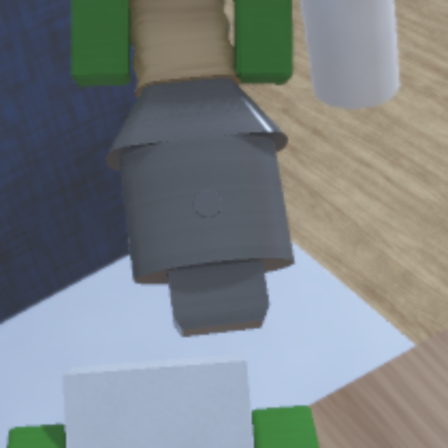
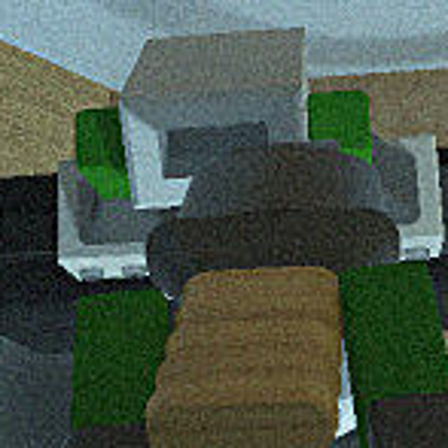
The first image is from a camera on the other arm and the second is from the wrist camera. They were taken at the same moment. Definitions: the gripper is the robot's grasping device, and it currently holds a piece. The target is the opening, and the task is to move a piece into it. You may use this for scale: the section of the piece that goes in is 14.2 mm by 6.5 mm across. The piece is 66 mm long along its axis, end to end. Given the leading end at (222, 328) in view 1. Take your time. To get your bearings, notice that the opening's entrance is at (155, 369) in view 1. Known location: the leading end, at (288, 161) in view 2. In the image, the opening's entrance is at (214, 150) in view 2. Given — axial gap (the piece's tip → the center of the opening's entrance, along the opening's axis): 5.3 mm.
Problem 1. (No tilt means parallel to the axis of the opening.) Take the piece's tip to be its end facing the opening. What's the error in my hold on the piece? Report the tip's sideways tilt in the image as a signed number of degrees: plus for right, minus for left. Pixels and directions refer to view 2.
3°
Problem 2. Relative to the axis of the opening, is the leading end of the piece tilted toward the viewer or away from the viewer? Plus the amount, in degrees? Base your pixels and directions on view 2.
Toward, 1 deg
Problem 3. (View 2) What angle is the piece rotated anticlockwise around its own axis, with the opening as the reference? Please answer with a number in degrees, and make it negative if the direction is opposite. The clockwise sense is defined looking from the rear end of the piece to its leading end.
1
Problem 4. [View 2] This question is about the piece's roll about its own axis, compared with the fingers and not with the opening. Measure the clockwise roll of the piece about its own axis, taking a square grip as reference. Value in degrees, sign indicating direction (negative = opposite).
0
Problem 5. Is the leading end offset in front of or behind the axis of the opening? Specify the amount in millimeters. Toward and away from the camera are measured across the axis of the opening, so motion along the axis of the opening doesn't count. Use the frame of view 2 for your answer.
In front, 1.9 mm
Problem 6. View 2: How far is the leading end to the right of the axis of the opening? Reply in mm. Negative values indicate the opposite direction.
10.3
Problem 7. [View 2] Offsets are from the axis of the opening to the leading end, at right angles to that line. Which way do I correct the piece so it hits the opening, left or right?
left
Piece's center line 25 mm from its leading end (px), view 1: (200, 174)
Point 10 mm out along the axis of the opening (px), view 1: (150, 304)
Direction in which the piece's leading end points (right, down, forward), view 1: [0.12, 0.98, -0.15]
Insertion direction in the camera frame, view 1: [0.07, 0.99, -0.15]
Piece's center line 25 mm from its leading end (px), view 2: (274, 238)
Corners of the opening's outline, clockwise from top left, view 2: (156, 129), (266, 121), (271, 172), (162, 179)
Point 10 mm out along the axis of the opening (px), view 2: (208, 177)
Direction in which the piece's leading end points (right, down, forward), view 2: [0.07, -0.42, 0.91]
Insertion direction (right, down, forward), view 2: [0.02, -0.42, 0.91]
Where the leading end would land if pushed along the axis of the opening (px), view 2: (289, 147)
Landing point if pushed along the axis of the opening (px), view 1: (225, 363)
